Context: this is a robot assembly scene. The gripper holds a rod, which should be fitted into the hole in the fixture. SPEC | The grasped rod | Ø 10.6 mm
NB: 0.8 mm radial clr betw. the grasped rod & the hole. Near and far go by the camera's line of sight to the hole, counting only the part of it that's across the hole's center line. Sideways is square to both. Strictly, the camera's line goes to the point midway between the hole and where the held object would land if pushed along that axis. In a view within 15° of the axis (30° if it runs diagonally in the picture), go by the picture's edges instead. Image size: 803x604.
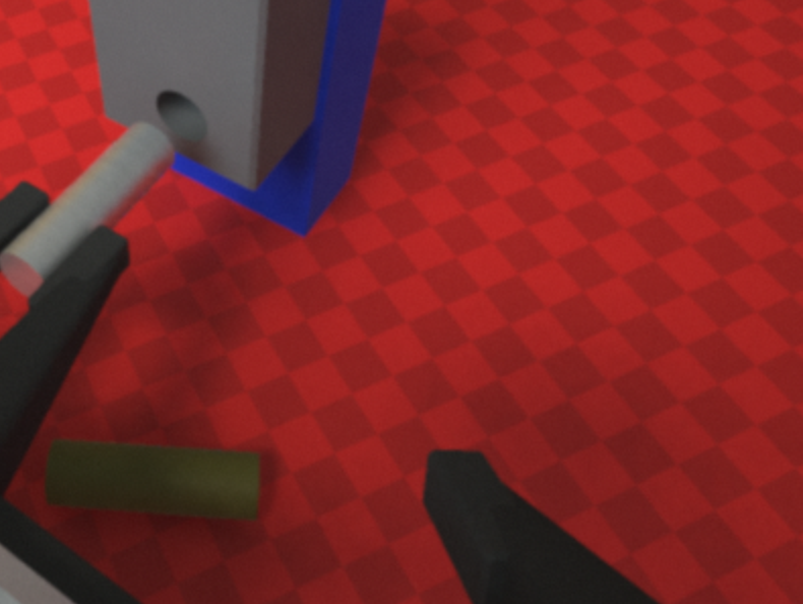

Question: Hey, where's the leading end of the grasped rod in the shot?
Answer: (151, 146)
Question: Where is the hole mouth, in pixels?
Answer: (181, 116)
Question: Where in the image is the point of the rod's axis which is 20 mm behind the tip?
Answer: (86, 212)
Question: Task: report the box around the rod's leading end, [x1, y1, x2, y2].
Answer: [128, 122, 175, 169]
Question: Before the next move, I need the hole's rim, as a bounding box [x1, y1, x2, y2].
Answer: [156, 90, 207, 140]
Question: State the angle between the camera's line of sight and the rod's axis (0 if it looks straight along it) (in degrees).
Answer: 54
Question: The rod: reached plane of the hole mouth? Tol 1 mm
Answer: No
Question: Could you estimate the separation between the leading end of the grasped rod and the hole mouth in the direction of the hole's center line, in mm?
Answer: 10
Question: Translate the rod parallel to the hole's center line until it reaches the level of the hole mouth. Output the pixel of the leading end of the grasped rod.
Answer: (183, 112)
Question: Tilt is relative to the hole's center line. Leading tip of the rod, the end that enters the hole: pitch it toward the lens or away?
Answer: Toward the lens
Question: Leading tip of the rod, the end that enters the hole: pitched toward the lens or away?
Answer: Away
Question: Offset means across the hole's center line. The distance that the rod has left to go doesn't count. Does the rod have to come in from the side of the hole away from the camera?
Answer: No
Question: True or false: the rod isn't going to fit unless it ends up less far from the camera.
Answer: False
